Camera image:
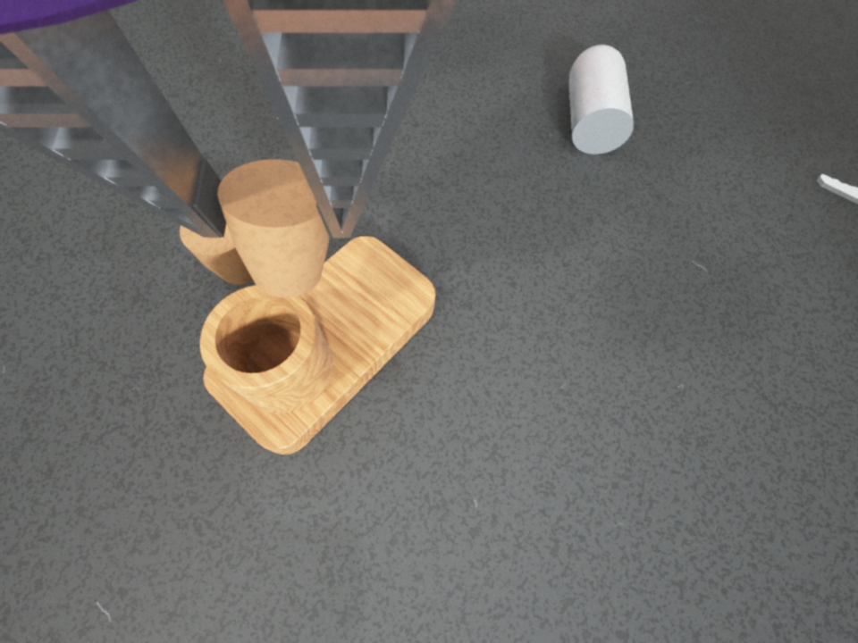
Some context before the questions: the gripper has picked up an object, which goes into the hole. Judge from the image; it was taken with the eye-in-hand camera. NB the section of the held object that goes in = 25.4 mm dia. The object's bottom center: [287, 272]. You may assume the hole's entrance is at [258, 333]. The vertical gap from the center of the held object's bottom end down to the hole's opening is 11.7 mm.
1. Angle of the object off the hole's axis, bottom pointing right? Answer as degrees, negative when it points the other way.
-6.6
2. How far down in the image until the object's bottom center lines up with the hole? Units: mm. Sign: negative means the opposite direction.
15.4
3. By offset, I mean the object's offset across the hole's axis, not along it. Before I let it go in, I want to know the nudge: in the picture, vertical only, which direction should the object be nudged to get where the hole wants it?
Down
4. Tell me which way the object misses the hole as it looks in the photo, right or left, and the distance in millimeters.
Right, 10.0 millimeters
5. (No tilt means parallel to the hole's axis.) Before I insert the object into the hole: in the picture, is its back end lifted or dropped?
Lifted
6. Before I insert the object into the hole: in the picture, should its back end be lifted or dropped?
Dropped
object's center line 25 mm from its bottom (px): [278, 206]
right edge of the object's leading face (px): [321, 275]
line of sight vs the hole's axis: 28.9°
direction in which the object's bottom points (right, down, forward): [-0.16, 0.60, 0.79]
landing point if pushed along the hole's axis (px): [296, 290]
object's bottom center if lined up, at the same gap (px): [245, 317]
